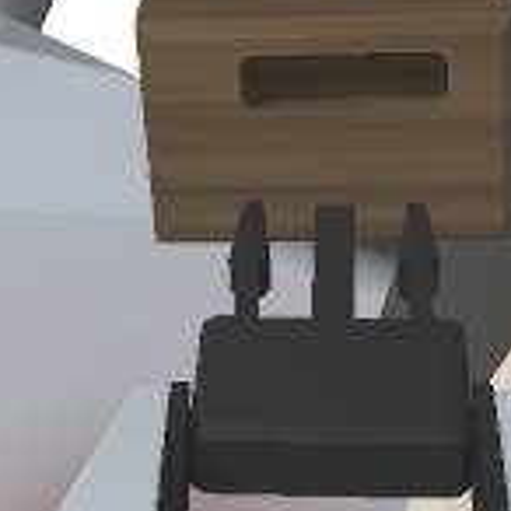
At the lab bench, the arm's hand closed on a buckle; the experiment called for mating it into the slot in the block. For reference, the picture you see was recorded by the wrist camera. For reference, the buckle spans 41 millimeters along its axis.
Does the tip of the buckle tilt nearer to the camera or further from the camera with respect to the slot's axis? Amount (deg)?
Nearer, 2 deg
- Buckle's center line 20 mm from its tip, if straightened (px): (326, 326)

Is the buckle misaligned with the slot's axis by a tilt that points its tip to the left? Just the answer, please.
Yes

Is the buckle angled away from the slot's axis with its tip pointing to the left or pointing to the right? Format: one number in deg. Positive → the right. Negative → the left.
-2

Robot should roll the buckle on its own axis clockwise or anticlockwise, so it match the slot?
anticlockwise

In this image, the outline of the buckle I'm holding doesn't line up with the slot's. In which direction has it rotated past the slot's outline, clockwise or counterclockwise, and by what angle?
Clockwise, 3°.
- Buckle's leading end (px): (334, 223)
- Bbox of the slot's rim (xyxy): [239, 52, 447, 109]

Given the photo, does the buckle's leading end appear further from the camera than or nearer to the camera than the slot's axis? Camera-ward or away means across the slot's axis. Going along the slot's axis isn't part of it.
Further

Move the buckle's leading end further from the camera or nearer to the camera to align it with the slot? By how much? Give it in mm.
Nearer, 9.5 mm
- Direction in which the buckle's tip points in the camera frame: [0.09, -0.49, 0.87]
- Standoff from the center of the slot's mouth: 15.4 mm
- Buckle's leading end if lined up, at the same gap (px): (339, 146)
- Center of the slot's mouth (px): (343, 81)
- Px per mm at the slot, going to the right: 8.9
